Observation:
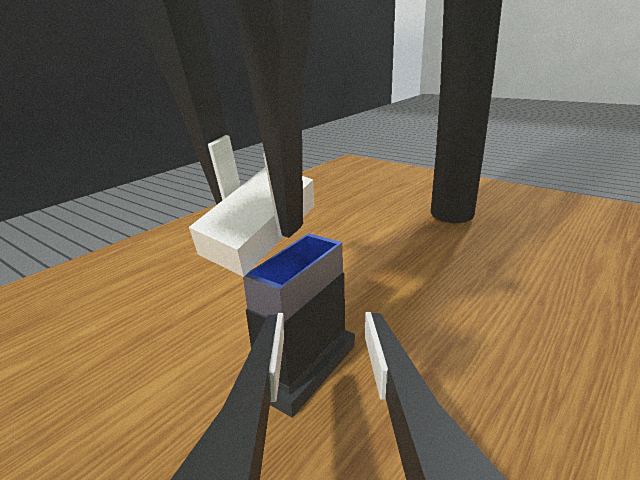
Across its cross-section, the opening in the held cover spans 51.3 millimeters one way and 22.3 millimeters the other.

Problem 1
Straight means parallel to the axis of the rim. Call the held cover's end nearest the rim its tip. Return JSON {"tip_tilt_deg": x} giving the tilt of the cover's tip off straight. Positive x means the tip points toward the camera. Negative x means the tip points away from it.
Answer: {"tip_tilt_deg": -16.3}
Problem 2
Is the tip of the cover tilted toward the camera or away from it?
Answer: away
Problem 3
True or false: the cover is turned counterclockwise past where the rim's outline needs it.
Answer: True
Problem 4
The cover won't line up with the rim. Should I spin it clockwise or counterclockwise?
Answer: Spin it 1.6° clockwise.
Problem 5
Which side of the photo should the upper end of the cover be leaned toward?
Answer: The right.
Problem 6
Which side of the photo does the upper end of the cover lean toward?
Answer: The left.
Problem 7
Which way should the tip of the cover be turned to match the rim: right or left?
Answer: Left
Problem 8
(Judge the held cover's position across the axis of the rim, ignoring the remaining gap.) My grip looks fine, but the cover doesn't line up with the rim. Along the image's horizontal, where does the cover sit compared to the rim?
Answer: To the left of it.
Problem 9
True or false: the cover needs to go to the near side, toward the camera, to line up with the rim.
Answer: True
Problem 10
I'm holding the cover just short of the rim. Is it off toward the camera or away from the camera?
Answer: It's off away from the camera.
